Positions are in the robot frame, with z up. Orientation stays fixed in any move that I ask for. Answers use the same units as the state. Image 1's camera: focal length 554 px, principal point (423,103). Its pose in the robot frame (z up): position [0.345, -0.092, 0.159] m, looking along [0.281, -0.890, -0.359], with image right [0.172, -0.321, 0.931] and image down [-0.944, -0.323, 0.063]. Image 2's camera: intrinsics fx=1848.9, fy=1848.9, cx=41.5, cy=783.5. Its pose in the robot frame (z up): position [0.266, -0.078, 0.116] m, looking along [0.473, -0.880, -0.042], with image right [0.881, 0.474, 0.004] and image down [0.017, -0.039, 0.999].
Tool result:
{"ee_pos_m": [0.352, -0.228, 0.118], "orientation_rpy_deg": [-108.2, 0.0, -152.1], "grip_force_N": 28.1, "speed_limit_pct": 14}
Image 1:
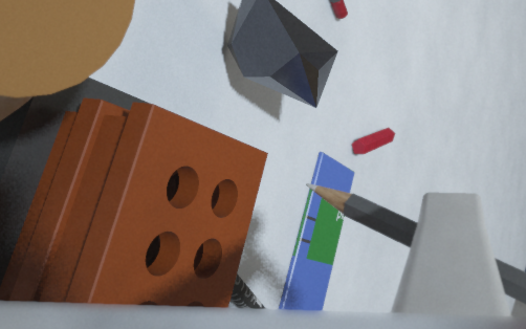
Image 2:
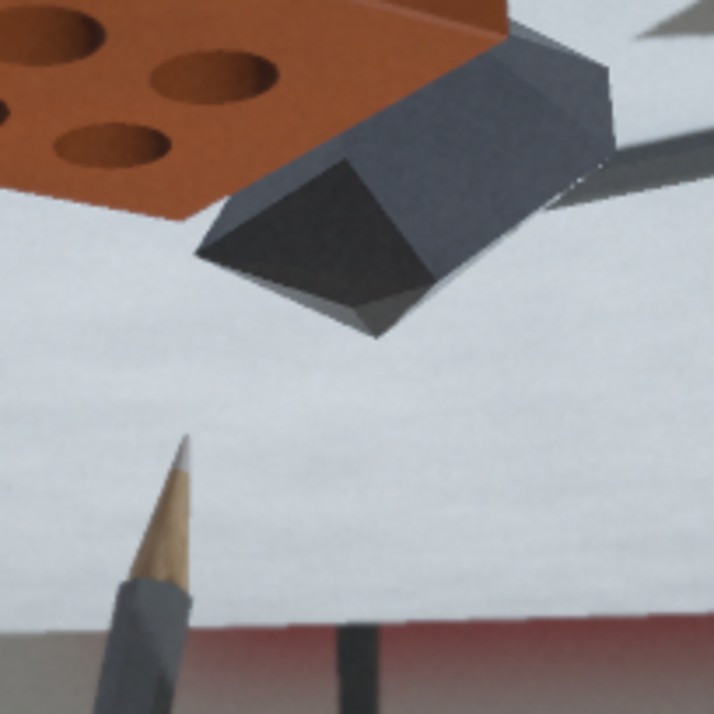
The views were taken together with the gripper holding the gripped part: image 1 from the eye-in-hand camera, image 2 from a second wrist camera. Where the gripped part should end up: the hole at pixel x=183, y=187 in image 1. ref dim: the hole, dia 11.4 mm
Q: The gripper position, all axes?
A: [0.352, -0.228, 0.118]
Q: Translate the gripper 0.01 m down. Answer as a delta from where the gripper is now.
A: [0.000, 0.000, -0.010]
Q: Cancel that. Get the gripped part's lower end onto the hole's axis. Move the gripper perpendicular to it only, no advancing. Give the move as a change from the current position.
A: [-0.007, 0.016, 0.000]
